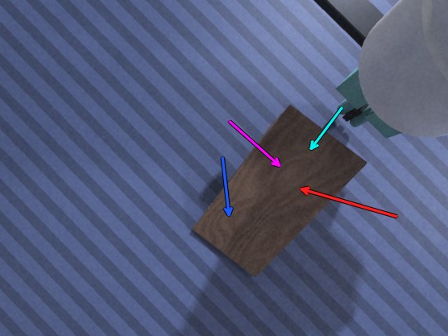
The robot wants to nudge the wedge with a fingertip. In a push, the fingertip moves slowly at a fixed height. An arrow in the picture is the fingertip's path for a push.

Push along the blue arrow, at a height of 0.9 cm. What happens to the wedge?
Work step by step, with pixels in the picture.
The push goes from (222, 158) to (229, 214).
In the picture, it goes mostly down.
The center of mass is at (280, 182).
The push's line passes left of the center of mass.
Pushing down, left of the center of mass, turns it counterclockwise.
Answer: It slides, and turns counterclockwise by about 25° (seen from above).
